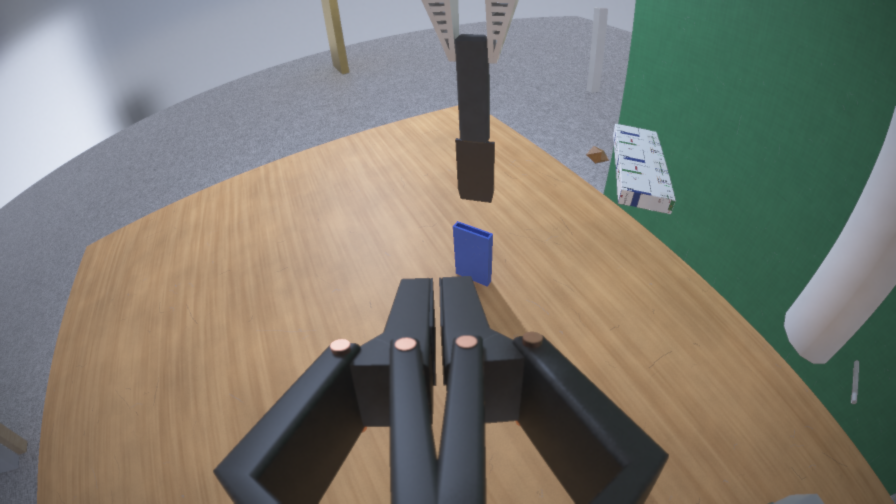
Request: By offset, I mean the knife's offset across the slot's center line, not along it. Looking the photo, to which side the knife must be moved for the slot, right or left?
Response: Left

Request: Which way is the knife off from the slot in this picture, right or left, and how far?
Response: Right, 3 mm

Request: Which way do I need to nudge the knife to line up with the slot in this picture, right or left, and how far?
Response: Left, 3 mm

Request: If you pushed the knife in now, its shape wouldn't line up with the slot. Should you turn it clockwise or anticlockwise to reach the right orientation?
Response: Turn it clockwise.

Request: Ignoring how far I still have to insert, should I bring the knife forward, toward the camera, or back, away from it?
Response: I should bring it forward.
